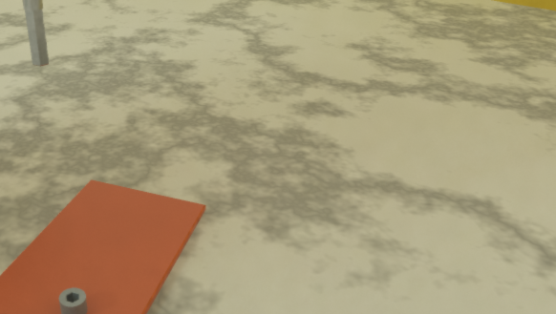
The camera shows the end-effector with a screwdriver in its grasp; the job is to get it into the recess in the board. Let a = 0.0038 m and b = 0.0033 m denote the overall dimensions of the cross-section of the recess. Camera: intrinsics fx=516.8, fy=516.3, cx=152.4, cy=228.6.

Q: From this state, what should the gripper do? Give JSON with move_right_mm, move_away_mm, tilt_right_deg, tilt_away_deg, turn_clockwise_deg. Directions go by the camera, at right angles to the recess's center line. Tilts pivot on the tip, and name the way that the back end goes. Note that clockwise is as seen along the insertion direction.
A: {"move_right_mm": 0.0, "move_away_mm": 0.0, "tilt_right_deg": 0, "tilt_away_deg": 0, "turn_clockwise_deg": 0}

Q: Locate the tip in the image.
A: [40, 63]

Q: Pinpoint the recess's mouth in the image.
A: [72, 297]

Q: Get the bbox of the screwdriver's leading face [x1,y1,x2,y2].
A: [32, 60, 49, 66]

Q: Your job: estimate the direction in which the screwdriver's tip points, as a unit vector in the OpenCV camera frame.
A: [0.00, 0.80, 0.60]

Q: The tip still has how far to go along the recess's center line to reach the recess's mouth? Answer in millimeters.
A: 62.2 mm

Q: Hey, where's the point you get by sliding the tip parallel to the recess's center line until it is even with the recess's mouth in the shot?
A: [72, 297]

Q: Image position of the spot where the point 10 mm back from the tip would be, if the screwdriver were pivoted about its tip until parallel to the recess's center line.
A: [33, 8]

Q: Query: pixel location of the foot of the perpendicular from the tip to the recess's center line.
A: [40, 63]

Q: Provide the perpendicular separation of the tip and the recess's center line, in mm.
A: 0.0 mm
